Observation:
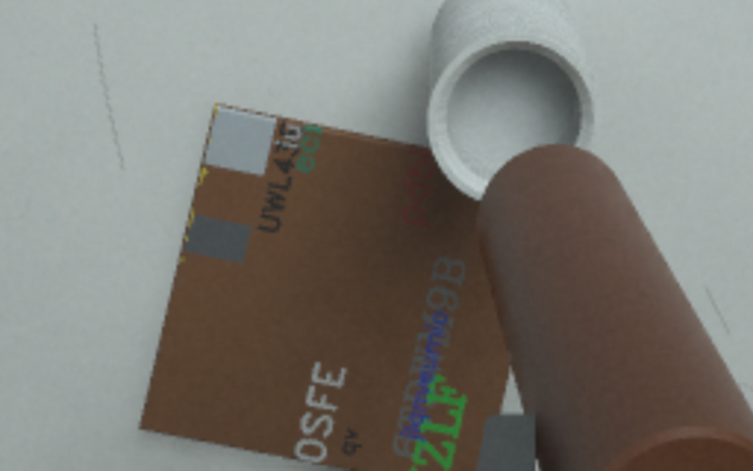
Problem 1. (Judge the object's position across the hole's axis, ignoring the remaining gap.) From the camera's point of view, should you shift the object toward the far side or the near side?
The near side
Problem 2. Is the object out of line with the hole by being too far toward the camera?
No
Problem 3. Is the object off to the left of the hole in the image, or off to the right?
It's off to the right.
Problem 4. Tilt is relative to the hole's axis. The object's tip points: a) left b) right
a
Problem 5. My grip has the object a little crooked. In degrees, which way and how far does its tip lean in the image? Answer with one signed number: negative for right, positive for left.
5°
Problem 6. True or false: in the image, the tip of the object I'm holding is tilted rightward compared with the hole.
False
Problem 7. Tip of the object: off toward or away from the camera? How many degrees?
Away, 2°
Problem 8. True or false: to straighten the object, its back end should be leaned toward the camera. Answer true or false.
false
